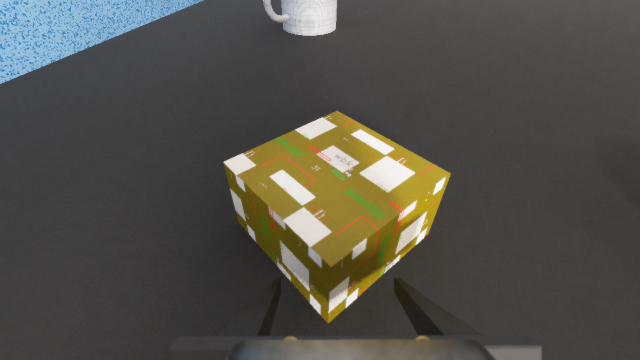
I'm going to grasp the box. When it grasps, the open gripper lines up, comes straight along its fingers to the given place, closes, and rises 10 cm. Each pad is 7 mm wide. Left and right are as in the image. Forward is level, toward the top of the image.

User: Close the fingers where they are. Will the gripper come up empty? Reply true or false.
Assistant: true
